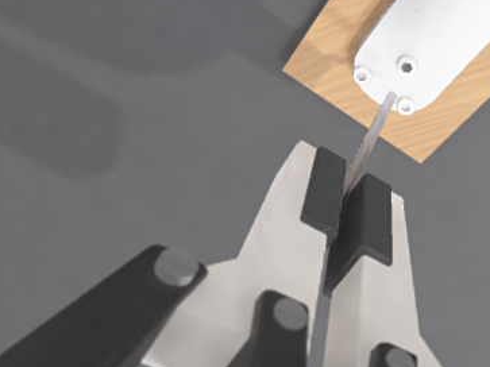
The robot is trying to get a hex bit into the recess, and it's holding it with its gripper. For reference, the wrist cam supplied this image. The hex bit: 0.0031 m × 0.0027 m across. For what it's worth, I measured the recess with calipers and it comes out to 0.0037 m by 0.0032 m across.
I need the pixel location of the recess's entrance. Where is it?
[406, 67]

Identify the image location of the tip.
[392, 94]

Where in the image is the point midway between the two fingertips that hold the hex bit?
[340, 188]

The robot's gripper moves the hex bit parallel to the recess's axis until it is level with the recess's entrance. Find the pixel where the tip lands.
[396, 80]

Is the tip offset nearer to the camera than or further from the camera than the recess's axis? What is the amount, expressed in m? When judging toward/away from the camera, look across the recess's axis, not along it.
0.005 m further

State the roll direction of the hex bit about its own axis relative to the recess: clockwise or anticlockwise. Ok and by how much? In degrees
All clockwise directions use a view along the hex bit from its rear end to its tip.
Unclear from this view: probably between 4° clockwise and 29° anticlockwise. A closer look or another angle would help.

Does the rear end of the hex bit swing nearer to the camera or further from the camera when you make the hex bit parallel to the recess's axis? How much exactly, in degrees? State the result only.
3° nearer

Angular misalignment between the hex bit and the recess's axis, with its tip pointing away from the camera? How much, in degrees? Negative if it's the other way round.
-3

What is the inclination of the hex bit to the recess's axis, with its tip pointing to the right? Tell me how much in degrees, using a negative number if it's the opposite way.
+6

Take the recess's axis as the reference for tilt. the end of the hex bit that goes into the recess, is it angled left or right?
right
